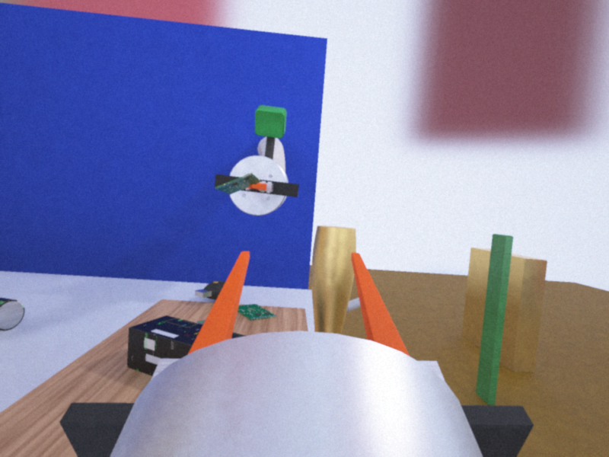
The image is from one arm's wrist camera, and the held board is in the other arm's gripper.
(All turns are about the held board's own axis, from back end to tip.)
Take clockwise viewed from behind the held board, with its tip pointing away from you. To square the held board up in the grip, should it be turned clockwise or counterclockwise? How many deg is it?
Counterclockwise, 29.0°
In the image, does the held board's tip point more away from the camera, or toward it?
Toward
